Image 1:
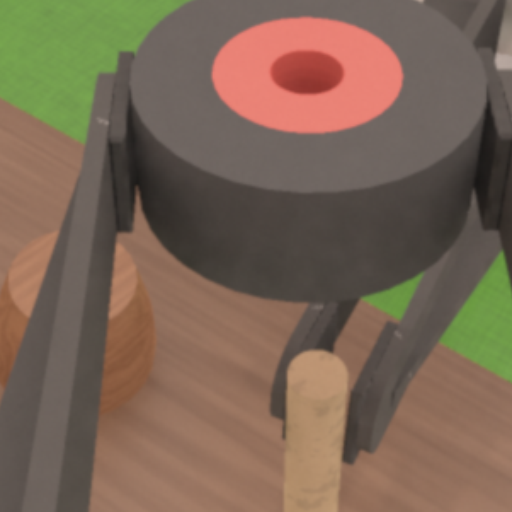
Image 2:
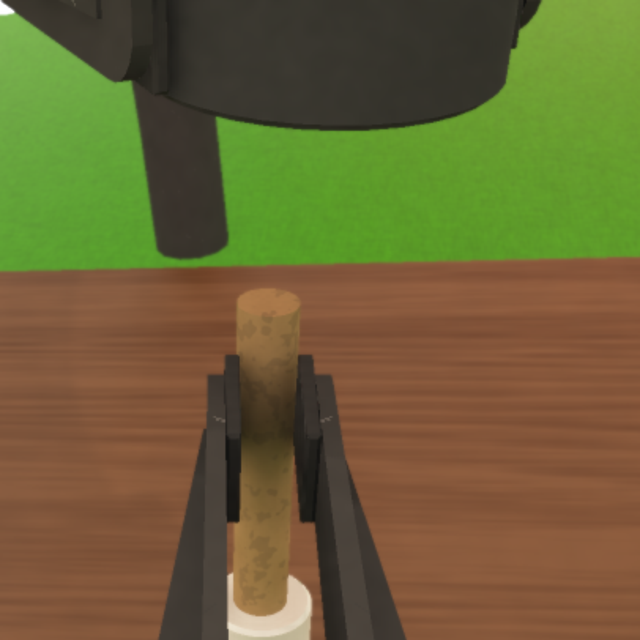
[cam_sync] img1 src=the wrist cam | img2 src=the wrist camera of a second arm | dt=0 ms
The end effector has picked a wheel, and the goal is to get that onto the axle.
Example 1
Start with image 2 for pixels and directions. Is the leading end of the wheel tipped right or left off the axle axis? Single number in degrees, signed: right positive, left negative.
-1

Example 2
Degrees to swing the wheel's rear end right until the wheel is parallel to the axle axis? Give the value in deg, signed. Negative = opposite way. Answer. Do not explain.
-1

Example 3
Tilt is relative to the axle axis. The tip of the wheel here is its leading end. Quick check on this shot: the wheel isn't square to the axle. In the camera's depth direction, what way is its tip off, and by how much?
Away from the camera, 2°

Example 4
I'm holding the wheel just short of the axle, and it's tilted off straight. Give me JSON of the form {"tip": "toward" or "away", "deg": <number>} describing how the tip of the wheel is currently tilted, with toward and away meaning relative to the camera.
{"tip": "away", "deg": 2}

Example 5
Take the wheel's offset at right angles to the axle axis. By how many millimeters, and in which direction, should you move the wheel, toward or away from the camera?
3.5 mm away from the camera

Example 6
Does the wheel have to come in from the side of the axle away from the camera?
No
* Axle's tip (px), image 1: (317, 374)
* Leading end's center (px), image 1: (303, 184)
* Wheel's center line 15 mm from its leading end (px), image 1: (306, 81)
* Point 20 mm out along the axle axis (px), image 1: (323, 269)
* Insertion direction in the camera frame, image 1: [0.02, 0.76, 0.65]
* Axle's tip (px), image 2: (268, 302)
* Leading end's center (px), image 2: (318, 70)
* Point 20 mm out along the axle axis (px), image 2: (273, 140)
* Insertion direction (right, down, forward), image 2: [0.00, 0.84, 0.54]
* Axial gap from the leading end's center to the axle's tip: 2.88 cm
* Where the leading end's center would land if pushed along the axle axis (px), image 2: (306, 316)
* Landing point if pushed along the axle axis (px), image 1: (297, 341)
